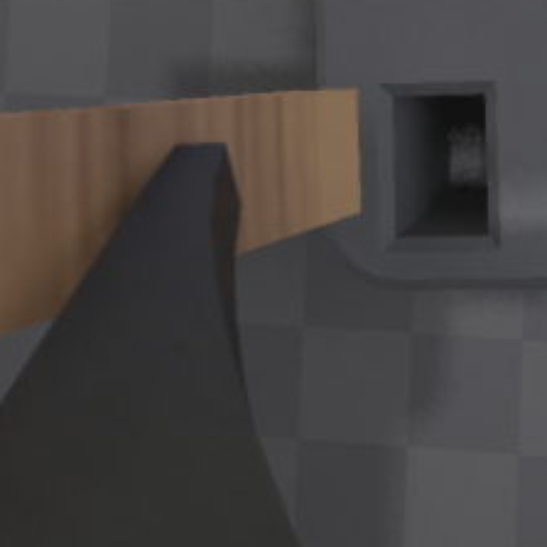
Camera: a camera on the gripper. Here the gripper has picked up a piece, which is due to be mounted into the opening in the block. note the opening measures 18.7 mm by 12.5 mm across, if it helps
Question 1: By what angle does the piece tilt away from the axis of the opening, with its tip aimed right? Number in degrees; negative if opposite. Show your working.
Tip at x=328, y=150
30 mm back along its center line: x=160, y=183
If it were straight, that would be at x=232, y=179
The difference has a component of 75.9 px left
At about 10.15 px/mm, that's 75.9 / 10.15 = 7.5 mm
Its tail end leans asin(7.5 / 30) = 14° that way, so its tip points right
Final answer: 14

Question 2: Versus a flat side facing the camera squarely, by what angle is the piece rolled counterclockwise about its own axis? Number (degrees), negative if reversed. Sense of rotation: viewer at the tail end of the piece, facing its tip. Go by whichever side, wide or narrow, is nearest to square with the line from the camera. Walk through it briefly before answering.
Across its tip, its midline runs from x=326, y=89 to x=330, y=210
Square to the camera, that would run from x=317, y=90 to x=338, y=210
So it's rolled about 9° clockwise
Final answer: -9

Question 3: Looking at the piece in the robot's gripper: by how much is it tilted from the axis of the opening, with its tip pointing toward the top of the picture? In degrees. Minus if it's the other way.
1

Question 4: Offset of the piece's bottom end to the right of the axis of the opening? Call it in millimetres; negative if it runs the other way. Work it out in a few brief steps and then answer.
Tip at x=328, y=150, opening at x=437, y=166
Gap along the axis ≈ 3.3 mm
Pushed straight in, it lands at x=335, y=147
Its miss has a component of 102.4 px left
Scale that way ≈ 7.5 px/mm
Offset = 102.4 / 7.5 = 13.7 mm
Final answer: -13.7

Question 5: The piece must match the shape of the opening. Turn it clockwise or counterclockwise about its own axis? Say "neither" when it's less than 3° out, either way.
neither

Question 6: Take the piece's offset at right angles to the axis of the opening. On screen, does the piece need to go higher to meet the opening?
No

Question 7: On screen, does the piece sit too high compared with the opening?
Yes
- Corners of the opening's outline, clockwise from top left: x=389, y=96, x=483, y=94, x=487, y=238, x=392, y=239
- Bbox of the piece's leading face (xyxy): [295, 88, 362, 211]
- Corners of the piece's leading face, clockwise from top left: x=295, y=91, x=357, y=88, x=362, y=211, x=299, y=210
